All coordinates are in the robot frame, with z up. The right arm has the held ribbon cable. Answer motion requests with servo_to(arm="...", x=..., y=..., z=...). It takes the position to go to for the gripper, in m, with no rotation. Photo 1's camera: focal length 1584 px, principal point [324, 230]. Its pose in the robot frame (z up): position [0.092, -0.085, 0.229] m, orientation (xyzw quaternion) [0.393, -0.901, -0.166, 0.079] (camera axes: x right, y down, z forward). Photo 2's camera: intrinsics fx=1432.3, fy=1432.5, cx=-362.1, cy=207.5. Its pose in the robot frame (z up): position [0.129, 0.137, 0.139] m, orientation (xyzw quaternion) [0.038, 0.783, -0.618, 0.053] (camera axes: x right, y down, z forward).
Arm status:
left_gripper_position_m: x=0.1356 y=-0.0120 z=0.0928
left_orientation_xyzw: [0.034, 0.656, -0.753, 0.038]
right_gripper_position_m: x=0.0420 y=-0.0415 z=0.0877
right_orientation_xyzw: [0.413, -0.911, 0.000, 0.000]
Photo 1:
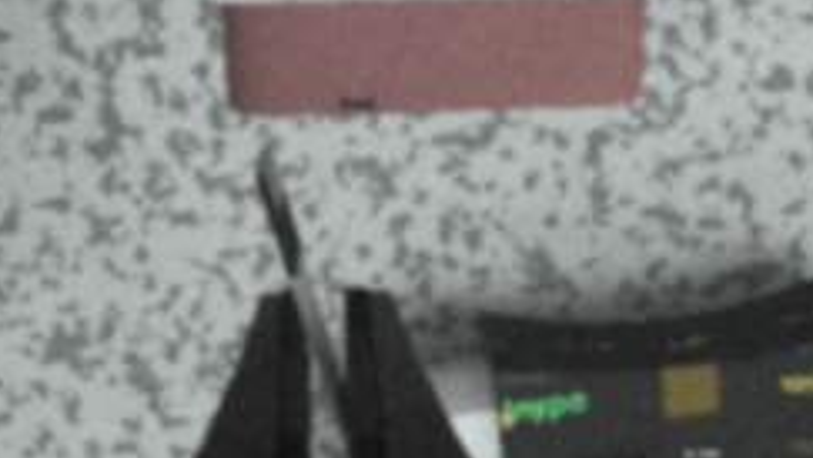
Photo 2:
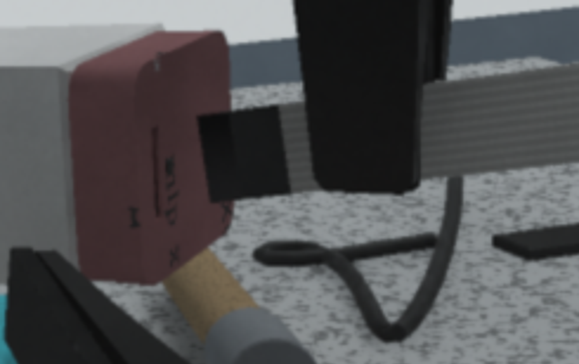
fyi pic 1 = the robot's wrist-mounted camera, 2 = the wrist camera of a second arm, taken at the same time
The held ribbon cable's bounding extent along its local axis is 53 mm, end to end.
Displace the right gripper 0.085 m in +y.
servo_to(arm="right", x=0.0420, y=0.0435, z=0.0877)
